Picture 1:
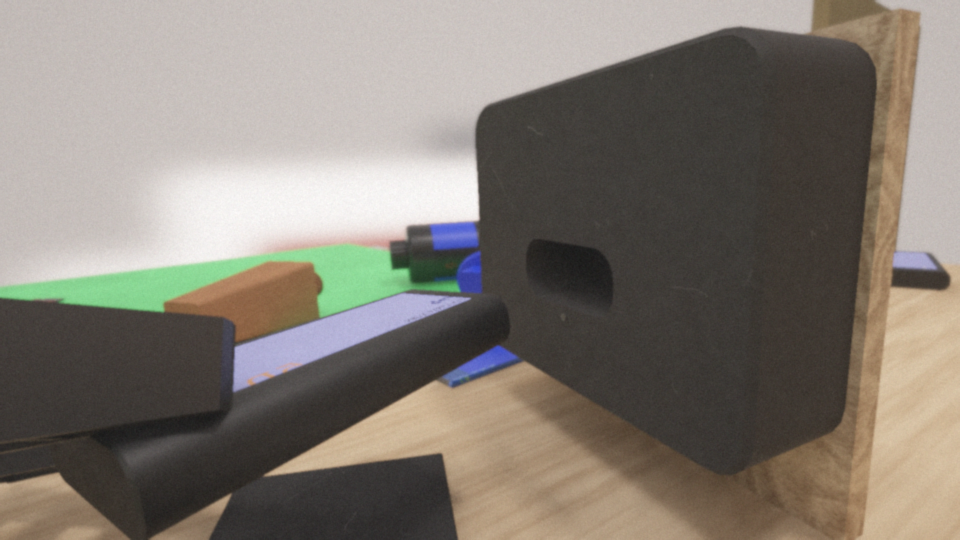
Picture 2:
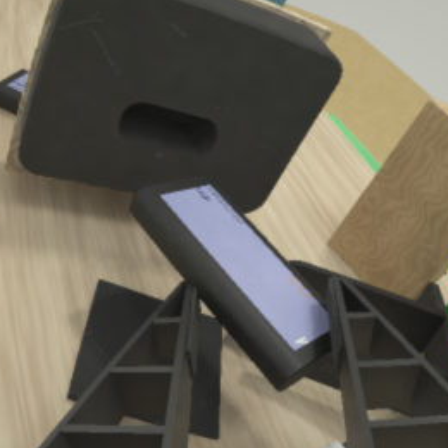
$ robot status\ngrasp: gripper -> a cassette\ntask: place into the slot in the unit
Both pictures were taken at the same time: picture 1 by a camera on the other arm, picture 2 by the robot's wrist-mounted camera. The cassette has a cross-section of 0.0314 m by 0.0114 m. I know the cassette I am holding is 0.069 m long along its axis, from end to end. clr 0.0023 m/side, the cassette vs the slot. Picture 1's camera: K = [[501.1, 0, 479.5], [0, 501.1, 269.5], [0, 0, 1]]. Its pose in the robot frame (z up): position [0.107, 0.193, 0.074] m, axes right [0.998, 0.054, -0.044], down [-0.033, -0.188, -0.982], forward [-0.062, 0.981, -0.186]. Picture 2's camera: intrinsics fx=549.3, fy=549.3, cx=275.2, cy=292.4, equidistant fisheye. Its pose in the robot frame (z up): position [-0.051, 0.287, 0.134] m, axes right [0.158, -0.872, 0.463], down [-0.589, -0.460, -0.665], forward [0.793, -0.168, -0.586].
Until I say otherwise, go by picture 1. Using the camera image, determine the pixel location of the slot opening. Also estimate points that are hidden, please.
(564, 274)
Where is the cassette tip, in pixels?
(452, 315)
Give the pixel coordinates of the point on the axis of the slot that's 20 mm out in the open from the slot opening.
(492, 285)
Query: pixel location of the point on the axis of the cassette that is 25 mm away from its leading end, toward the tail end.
(368, 349)
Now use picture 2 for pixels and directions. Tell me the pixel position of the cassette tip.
(170, 193)
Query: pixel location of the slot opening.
(169, 130)
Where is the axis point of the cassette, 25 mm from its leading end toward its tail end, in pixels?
(218, 248)
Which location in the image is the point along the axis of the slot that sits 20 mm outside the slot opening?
(178, 162)
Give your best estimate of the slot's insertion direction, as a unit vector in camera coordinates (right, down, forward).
[-0.29, -0.74, 0.61]
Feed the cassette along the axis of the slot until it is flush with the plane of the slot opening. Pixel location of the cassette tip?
(158, 142)
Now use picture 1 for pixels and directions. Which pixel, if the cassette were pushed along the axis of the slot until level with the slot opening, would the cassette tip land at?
(559, 296)
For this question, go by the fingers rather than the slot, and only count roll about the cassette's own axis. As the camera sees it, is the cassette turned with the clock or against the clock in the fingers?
with
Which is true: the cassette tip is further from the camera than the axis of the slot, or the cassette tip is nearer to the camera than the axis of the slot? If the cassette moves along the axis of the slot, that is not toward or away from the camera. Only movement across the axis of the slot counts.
Further
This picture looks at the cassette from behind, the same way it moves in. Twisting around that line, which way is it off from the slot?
Counterclockwise.
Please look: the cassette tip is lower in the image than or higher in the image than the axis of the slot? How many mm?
Lower, 5.2 mm
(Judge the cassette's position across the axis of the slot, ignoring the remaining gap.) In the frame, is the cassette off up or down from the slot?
down
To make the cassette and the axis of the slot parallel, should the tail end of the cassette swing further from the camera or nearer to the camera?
Further
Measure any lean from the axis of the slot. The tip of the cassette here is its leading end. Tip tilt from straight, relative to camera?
27° away from the camera.
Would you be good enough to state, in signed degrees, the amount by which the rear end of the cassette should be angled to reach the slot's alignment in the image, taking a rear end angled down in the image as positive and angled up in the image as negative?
-8°
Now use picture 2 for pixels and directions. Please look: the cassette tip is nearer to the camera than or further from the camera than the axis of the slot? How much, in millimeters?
Further, 3.9 mm
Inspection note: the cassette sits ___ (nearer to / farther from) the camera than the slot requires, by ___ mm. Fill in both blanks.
Farther from, 3.9 mm
